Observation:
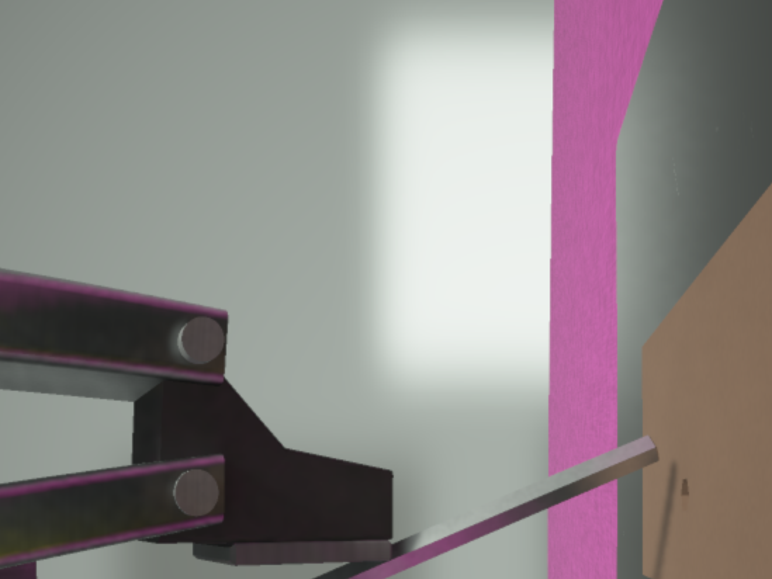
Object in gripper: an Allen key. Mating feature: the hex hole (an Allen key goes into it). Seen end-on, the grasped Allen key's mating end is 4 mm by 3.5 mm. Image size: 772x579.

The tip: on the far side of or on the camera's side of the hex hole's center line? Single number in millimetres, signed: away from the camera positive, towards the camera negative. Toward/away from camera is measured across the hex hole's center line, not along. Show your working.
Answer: Tip at [653, 448], hex hole at [684, 494]
Gap along the axis ≈ 3.4 mm
Pushed straight in, it lands at [679, 448]
Its miss has a component of 5.8 px away from the camera
Scale that way ≈ 1.77 px/mm
Offset = 5.8 / 1.77 = 3.3 mm
Answer: 3.3

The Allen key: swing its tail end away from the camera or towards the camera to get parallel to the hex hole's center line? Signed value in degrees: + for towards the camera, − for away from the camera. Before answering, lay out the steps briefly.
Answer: If it were straight, the Allen key would be seen about 79° from end-on
It's seen about 74° from end-on
Its tail end leans 79 - 74 = 5° towards the camera, so its tip points away from the camera
Answer: -5

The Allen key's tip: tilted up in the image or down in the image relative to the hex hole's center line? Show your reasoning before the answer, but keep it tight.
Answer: Tip at [653, 448]
30 mm back along its center line: [429, 543]
If it were straight, that would be at [411, 447]
The difference has a component of 95.7 px down in the image
At about 8.21 px/mm, that's 95.7 / 8.21 = 11.7 mm
Its tail end leans asin(11.7 / 30) = 23° that way, so its tip points up in the image
Answer: up
